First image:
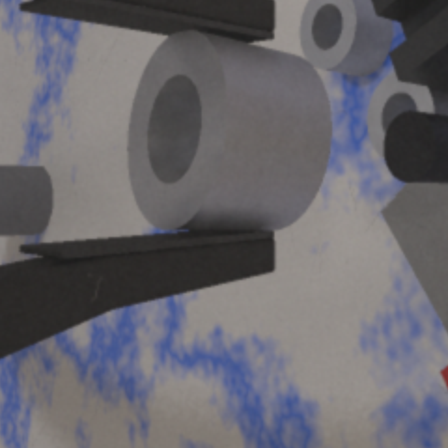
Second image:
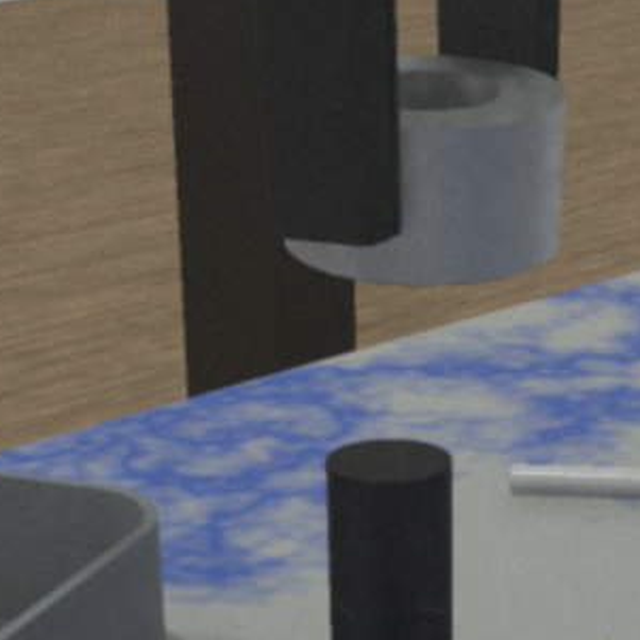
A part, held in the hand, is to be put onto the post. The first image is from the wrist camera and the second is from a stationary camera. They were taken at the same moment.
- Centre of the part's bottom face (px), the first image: (277, 141)
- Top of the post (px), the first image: (408, 146)
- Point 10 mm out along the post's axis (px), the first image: (373, 144)
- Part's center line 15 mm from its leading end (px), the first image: (196, 131)
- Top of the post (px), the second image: (388, 459)
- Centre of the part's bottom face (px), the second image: (422, 240)
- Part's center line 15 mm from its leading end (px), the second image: (423, 120)
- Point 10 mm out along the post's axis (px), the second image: (387, 385)
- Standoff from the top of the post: 29.1 mm
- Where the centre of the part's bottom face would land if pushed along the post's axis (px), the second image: (424, 464)
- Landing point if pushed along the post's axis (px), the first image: (393, 149)
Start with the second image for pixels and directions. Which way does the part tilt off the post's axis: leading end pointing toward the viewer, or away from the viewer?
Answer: Away
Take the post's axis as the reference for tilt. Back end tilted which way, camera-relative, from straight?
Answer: Toward the camera.
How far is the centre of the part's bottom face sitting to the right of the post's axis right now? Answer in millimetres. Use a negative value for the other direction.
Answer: 4.6
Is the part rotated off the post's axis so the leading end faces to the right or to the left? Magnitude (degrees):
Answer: Left, 1.1°
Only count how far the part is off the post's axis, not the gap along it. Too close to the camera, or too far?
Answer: Too close.
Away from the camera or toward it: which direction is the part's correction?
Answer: Away from the camera.
